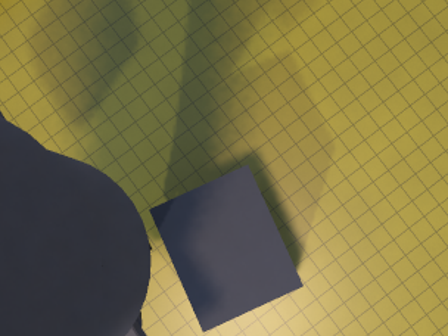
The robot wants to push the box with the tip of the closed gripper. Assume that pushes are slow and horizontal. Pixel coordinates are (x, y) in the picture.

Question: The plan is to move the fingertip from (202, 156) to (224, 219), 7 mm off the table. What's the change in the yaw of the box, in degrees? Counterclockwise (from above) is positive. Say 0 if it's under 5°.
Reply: 0
